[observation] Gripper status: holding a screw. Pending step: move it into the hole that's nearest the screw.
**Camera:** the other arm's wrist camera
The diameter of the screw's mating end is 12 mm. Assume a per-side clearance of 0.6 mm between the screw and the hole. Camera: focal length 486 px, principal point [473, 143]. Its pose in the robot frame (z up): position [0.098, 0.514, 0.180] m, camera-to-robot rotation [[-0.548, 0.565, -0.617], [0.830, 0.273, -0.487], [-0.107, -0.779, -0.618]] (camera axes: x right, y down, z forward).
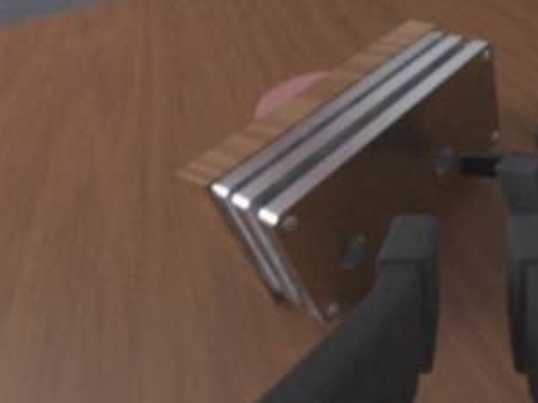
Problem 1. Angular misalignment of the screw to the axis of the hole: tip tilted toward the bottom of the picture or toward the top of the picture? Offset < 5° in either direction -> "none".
down
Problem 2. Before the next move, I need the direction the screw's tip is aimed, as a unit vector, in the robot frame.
[0.16, -0.97, -0.17]
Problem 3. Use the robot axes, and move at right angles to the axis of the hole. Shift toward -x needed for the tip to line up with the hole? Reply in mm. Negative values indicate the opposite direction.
0.2
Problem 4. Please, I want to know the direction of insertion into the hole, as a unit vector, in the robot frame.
[0.00, -1.00, 0.00]
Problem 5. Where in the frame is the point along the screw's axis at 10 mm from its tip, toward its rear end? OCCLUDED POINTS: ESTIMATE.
[483, 164]
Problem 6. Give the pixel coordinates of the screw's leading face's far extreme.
[470, 165]
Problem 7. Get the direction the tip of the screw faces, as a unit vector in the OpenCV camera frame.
[-0.87, -0.04, 0.48]
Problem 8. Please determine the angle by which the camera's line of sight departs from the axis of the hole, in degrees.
58
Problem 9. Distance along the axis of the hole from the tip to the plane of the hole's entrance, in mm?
12.5 mm
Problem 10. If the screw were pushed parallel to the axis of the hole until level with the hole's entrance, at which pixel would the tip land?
[442, 155]
